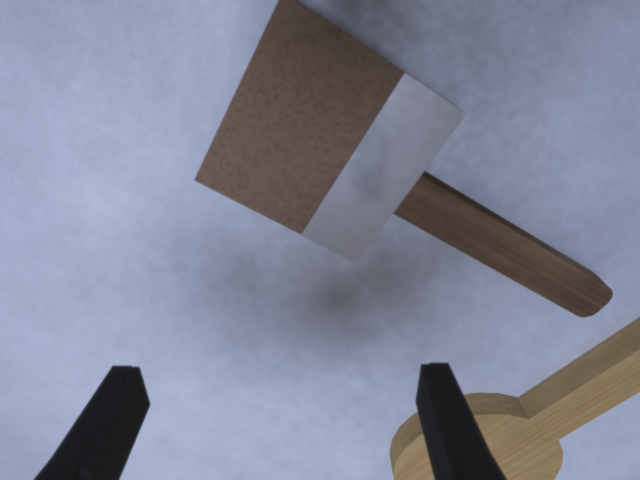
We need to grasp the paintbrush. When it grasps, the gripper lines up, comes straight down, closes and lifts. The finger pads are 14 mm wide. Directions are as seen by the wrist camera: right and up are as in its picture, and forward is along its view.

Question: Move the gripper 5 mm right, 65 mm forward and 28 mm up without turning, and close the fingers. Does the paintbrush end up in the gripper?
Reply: No
